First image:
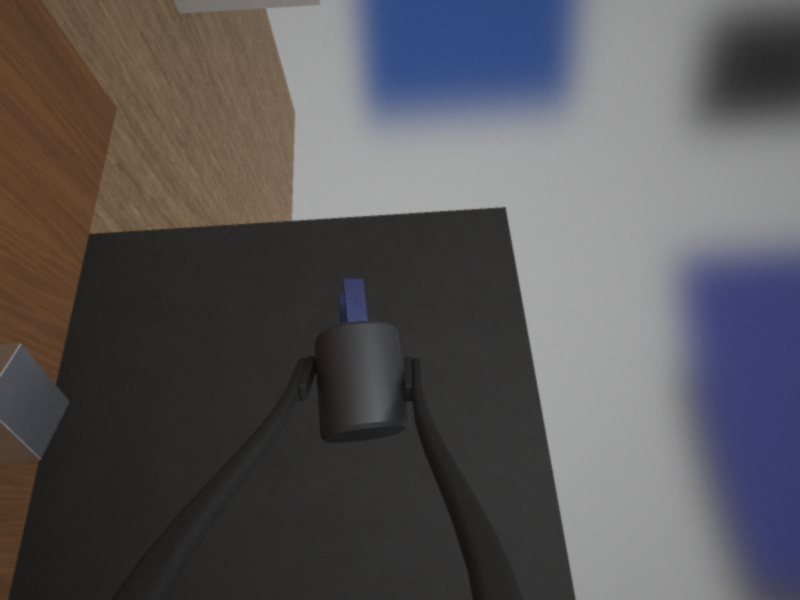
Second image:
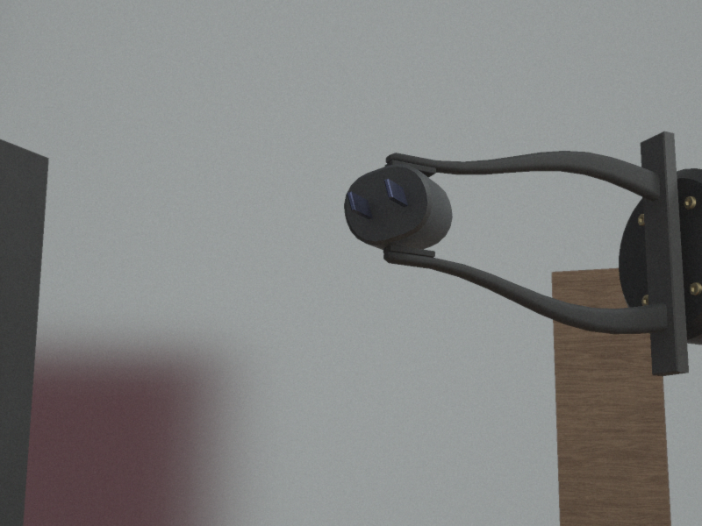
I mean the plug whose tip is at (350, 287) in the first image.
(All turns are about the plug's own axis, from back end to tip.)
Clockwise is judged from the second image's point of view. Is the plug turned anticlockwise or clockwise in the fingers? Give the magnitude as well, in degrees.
14° anticlockwise

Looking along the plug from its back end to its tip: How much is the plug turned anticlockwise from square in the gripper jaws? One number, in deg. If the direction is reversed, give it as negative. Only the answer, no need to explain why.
-14
